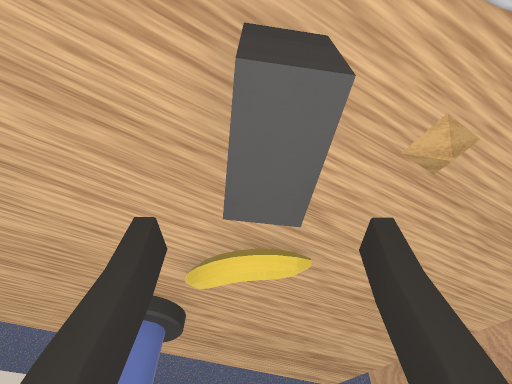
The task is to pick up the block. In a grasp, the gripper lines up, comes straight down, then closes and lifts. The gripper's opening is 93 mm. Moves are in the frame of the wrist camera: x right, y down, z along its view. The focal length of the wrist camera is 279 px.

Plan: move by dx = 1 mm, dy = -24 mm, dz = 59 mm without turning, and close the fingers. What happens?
A finger catches its edge, and pushes it aside.
